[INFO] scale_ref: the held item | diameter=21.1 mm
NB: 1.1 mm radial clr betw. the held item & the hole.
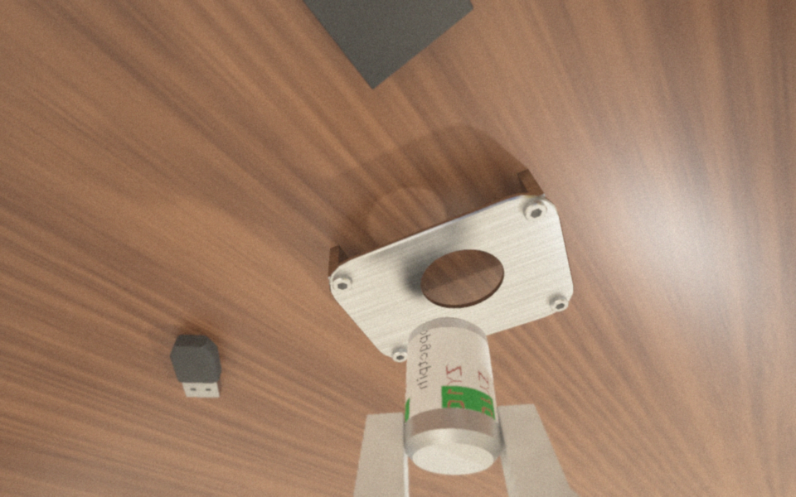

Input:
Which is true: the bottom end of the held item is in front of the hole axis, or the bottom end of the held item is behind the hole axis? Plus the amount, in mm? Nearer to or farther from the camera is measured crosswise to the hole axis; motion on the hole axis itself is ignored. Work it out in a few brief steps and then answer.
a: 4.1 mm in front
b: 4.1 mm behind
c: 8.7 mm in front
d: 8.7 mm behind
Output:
Leading end at (446, 336), hole at (462, 281)
Gap along the axis ≈ 10.6 mm
Pushed straight in, it lands at (440, 306)
Its miss has a component of 20.3 px away from the viewer
Scale that way ≈ 2.34 px/mm
Offset = 20.3 / 2.34 = 8.7 mm
Answer: d

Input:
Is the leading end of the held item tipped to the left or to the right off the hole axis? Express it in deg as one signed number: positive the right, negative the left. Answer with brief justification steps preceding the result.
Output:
Leading end at (446, 336)
30 mm back along its center line: (452, 453)
If it were straight, that would be at (470, 451)
The difference has a component of 18.2 px to the left
At about 4.66 px/mm, that's 18.2 / 4.66 = 3.9 mm
Its rear end leans asin(3.9 / 30) = 7° that way, so its leading end points to the right
Answer: 7

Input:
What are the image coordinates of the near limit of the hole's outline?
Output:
(456, 250)

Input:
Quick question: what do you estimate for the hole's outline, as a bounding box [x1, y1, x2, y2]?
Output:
[420, 249, 504, 308]

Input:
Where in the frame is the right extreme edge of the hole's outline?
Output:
(504, 271)

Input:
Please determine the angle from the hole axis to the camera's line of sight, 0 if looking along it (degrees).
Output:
48

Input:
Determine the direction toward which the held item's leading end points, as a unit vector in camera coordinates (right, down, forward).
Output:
[0.05, -0.67, 0.74]

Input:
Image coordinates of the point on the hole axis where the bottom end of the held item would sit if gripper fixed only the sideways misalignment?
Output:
(470, 310)

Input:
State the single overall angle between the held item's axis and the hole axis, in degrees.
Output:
8
